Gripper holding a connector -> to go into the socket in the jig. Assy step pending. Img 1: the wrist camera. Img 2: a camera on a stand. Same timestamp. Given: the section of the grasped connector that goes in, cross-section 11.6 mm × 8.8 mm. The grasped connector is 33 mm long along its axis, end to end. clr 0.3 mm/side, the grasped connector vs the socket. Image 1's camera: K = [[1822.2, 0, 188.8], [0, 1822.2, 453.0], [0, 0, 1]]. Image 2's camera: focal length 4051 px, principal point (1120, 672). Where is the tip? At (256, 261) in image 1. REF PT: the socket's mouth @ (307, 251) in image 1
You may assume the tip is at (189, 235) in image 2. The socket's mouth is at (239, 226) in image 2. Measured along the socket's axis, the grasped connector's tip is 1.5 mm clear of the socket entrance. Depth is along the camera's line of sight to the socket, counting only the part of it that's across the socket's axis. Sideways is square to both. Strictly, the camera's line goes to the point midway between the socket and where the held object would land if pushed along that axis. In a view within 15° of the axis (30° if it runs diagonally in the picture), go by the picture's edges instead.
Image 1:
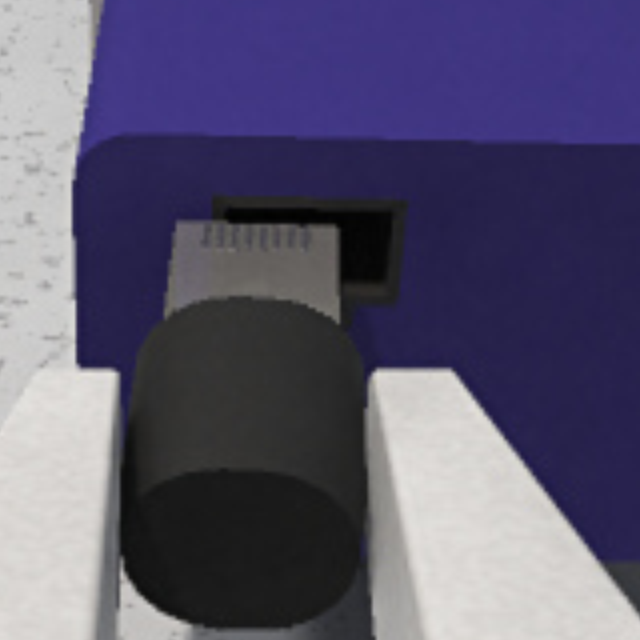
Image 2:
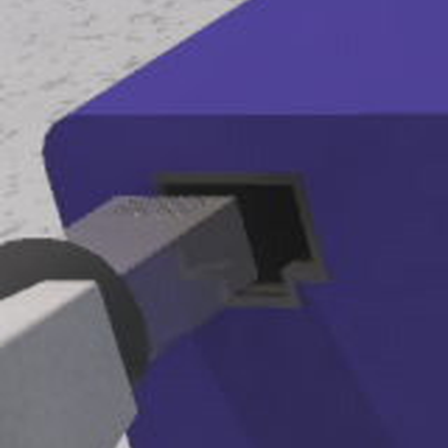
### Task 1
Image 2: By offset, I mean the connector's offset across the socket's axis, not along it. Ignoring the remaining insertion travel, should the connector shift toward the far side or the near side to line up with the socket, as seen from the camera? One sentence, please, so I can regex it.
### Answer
It should shift toward the near side.

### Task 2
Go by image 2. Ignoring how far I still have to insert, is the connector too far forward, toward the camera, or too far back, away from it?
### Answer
It's too far back.

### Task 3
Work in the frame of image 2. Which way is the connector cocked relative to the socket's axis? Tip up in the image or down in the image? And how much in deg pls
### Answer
down, 1°

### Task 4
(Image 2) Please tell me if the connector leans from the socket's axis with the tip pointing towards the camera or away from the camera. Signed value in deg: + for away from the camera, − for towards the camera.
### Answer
-1
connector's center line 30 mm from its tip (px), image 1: (241, 517)
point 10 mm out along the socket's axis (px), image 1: (310, 324)
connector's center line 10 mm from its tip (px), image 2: (110, 288)
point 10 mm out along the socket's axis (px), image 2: (164, 280)
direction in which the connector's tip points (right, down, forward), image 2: [0.42, -0.48, 0.77]
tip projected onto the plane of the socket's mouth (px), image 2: (200, 227)
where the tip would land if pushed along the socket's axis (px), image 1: (256, 251)
